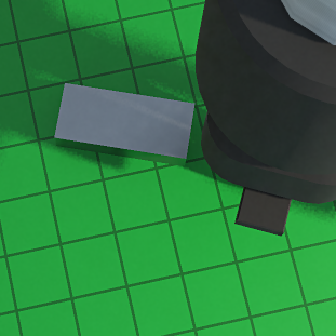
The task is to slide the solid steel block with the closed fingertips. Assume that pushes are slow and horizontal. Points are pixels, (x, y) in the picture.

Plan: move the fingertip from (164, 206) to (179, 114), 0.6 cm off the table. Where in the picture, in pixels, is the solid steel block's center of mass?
(124, 124)

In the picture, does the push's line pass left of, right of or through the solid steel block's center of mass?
Right of it

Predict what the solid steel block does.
It slides, and turns counterclockwise by about 50° (seen from above).
